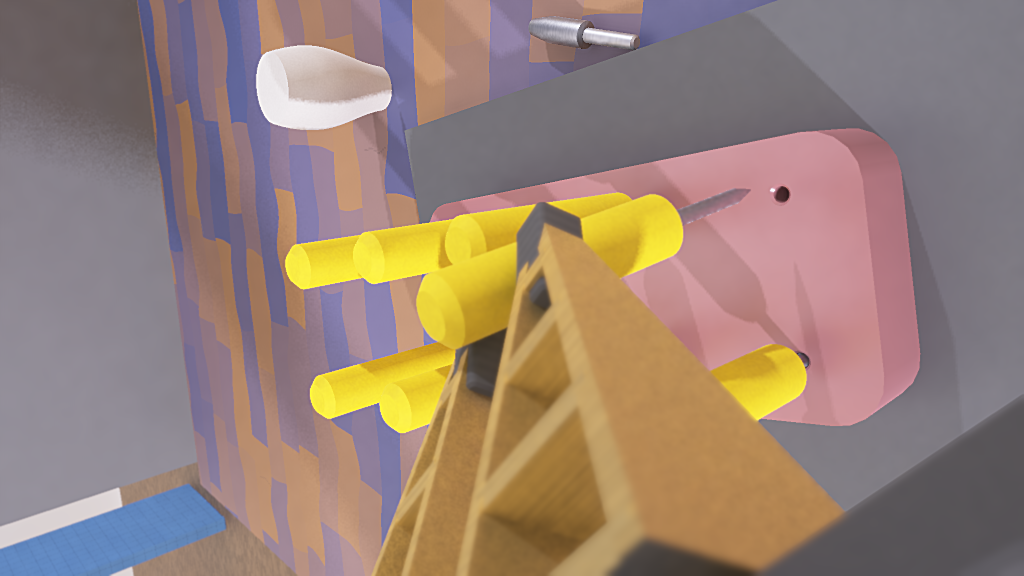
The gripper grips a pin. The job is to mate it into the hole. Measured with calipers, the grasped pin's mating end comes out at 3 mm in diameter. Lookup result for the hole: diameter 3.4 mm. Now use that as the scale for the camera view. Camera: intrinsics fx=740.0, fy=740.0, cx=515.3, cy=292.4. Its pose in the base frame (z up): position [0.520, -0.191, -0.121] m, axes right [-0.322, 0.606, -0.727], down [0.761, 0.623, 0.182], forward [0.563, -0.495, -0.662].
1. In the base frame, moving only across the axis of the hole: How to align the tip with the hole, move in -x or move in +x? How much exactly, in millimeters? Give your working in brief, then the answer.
Move down in the image ≈ 2.0 mm, along [0.73, 0.68, 0.00]
Move away from the camera ≈ -1.4 mm, along [0.68, -0.73, 0.00]
x: 2.0 × 0.73 + -1.4 × 0.68 = 0.5 mm
=> +x, 0.5 mm

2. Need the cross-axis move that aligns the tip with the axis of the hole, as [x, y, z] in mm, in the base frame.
[0.5, 2.4, 0.0]

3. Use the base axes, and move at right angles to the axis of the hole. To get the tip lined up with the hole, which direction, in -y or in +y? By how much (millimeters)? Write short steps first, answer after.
Move down in the image ≈ 2.0 mm, along [0.73, 0.68, 0.00]
Move away from the camera ≈ -1.4 mm, along [0.68, -0.73, 0.00]
y: 2.0 × 0.68 + -1.4 × -0.73 = 2.4 mm
=> +y, 2.4 mm

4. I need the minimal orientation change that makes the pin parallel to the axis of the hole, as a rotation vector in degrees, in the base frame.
[-1, -12, 0]

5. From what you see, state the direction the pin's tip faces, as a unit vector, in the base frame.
[-0.20, 0.02, -0.98]

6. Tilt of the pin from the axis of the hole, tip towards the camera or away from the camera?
Towards

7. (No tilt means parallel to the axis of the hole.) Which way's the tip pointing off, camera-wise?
Toward the camera.

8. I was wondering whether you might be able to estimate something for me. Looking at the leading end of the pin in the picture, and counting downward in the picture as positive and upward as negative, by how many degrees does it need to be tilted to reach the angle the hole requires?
+8°

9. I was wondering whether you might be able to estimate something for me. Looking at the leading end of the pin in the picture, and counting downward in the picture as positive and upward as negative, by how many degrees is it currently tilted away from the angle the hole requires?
-8°

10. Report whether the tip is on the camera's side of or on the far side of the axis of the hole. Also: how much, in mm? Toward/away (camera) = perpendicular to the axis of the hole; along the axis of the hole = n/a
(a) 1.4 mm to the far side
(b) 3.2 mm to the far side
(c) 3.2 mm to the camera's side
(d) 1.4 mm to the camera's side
a

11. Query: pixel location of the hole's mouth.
(780, 194)

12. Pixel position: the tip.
(749, 190)

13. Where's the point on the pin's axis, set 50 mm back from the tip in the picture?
(555, 266)

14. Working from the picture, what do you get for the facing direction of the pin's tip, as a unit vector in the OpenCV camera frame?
[0.79, -0.32, 0.53]

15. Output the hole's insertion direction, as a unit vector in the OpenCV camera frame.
[0.73, -0.18, 0.66]

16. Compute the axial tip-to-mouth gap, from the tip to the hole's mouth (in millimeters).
8.7 mm

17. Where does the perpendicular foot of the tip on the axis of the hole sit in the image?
(758, 198)

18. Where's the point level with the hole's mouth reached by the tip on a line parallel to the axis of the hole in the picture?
(772, 186)
